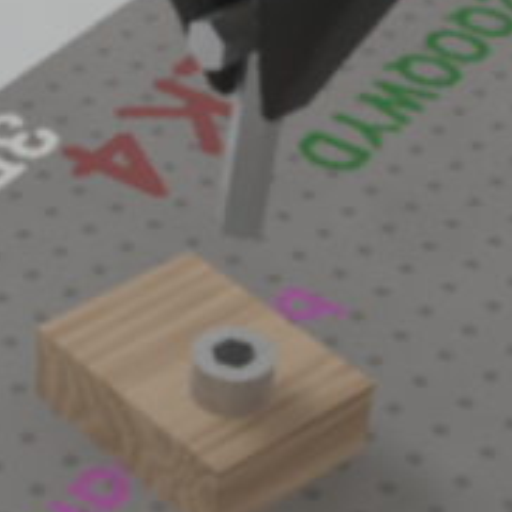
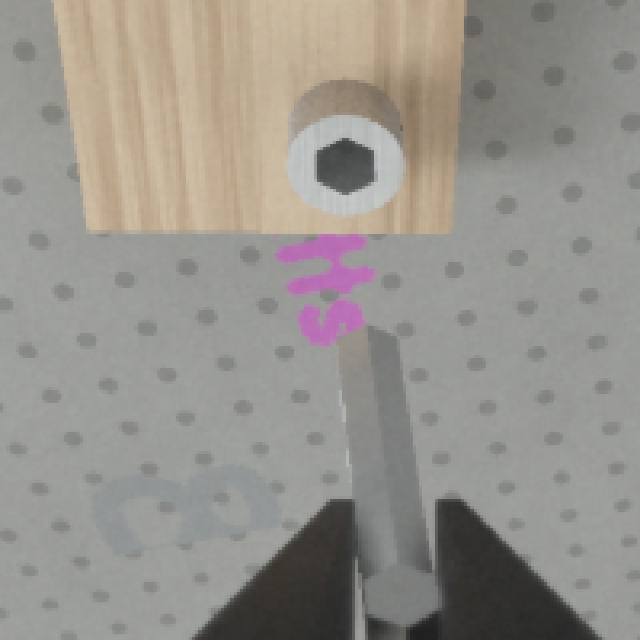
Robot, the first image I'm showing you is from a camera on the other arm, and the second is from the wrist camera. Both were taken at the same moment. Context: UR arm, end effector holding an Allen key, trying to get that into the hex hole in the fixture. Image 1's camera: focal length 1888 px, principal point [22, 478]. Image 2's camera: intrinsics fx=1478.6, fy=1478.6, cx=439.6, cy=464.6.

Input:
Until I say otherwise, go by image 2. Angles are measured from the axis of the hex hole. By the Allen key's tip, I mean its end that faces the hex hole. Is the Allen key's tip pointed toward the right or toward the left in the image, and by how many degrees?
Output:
Toward the left, 4°

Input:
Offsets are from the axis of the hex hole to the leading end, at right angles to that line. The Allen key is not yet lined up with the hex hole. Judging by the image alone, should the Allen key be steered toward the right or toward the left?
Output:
Toward the left

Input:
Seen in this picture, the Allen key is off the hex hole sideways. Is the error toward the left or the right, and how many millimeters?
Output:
Toward the right, 1.7 mm

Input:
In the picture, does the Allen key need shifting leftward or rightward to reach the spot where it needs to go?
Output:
It needs shifting leftward.

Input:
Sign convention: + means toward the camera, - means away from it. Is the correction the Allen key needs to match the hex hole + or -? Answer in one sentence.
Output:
The correction is +.

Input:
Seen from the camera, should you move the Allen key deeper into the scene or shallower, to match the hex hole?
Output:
Shallower

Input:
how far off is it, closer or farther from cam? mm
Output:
farther, 3.8 mm
